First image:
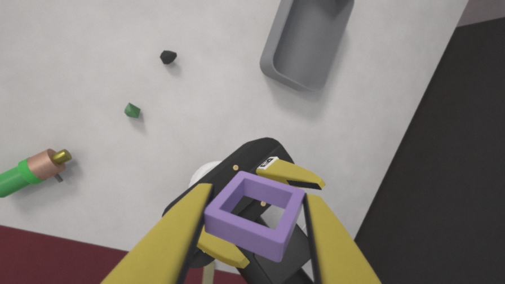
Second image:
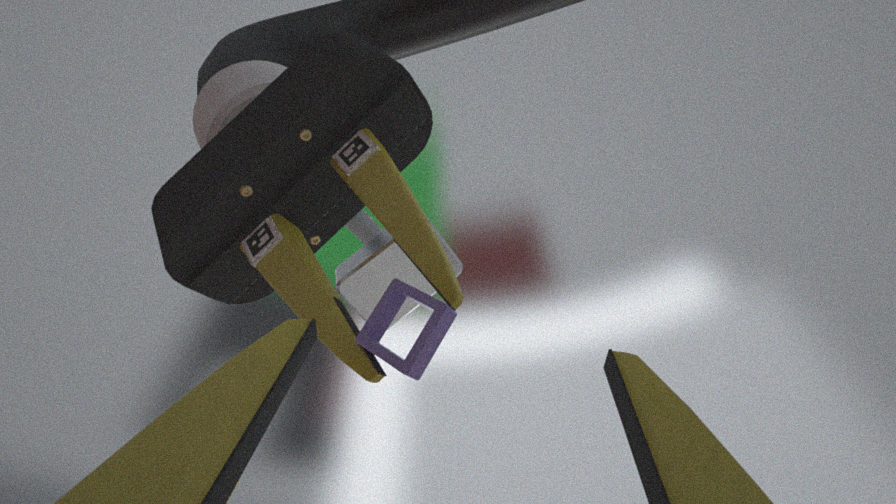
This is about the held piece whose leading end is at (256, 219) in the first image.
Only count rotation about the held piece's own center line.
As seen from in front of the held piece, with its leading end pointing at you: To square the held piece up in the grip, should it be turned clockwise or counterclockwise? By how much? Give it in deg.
19° clockwise
